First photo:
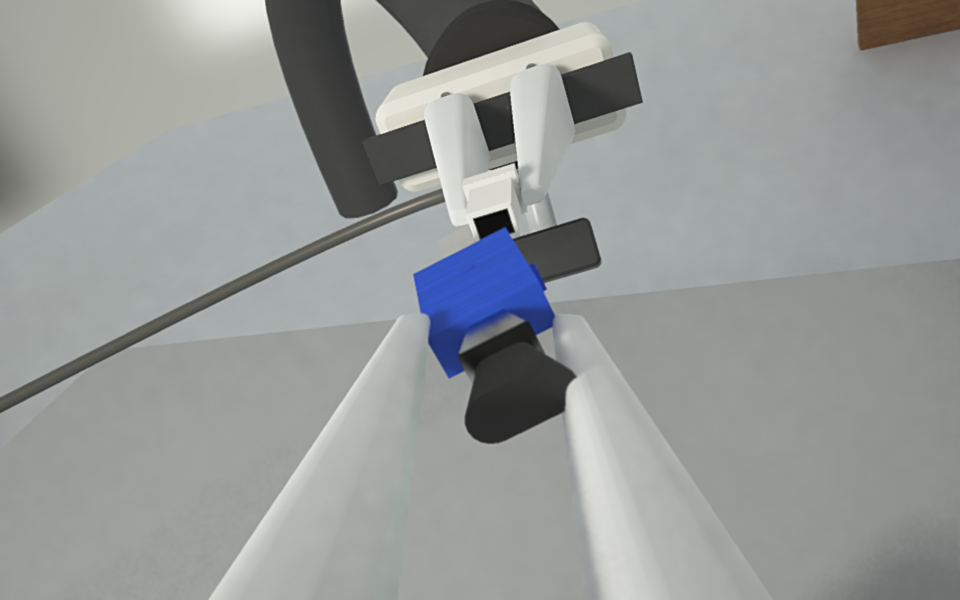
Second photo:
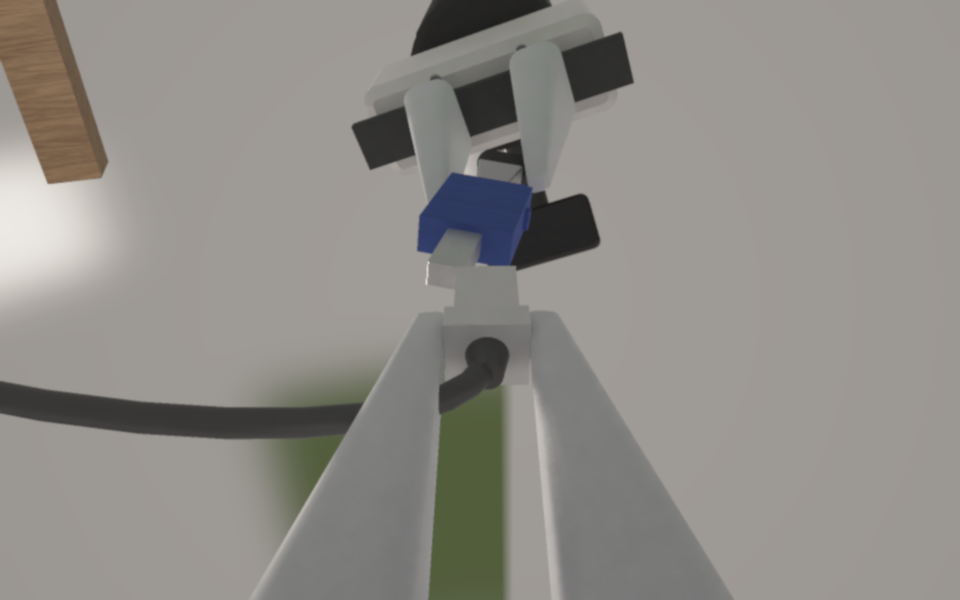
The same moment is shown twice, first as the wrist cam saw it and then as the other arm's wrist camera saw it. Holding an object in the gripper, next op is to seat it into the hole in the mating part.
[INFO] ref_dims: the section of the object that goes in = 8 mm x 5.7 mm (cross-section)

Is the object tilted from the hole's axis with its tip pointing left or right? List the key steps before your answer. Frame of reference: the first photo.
Tip at [457, 241]
50 mm back along its center line: [493, 333]
If it were straight, that would be at [439, 352]
The difference has a component of 51.8 px right
At about 5.66 px/mm, that's 51.8 / 5.66 = 9.2 mm
Its tail end leans asin(9.2 / 50) = 11° that way, so its tip points left
Final answer: Left
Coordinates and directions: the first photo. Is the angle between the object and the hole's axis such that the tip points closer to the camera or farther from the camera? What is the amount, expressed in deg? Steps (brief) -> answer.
Tip at [457, 241]
50 mm back along its center line: [493, 333]
If it were straight, that would be at [439, 352]
The difference has a component of 21.2 px closer to the camera
At about 4.84 px/mm, that's 21.2 / 4.84 = 4.4 mm
Its tail end leans asin(4.4 / 50) = 5° that way, so its tip points farther from the camera
Final answer: 5° farther
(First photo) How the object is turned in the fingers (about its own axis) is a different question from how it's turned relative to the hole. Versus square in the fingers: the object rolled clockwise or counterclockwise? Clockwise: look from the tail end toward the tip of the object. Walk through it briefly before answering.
Across its tip, its midline runs from [442, 249] to [472, 234]
Square in the fingers, that would run from [441, 242] to [474, 240]
So it's rolled about 25° counterclockwise
Final answer: Counterclockwise
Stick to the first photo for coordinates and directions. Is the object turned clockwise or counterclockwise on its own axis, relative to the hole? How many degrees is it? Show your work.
Across its tip, its midline runs from [442, 249] to [472, 234]
Matched to the hole, that would run from [442, 247] to [473, 235]
So it's rolled about 7° counterclockwise
Final answer: 7° counterclockwise
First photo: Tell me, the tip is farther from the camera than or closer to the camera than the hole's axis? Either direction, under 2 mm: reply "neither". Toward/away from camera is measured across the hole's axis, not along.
Farther
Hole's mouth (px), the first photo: [494, 225]
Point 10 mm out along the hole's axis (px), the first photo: [493, 241]
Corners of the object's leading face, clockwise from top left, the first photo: [437, 239], [467, 224], [477, 244], [448, 258]
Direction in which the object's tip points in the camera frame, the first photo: [-0.16, -0.40, 0.90]
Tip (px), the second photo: [444, 276]
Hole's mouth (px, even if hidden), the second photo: [486, 286]
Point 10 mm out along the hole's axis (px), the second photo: [486, 264]
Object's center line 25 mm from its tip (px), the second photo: [470, 230]
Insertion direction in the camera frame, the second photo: [0.00, 0.49, -0.87]
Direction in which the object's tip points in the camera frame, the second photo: [-0.21, 0.47, -0.86]
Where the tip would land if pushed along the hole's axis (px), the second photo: [443, 291]
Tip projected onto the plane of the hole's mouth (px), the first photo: [459, 231]
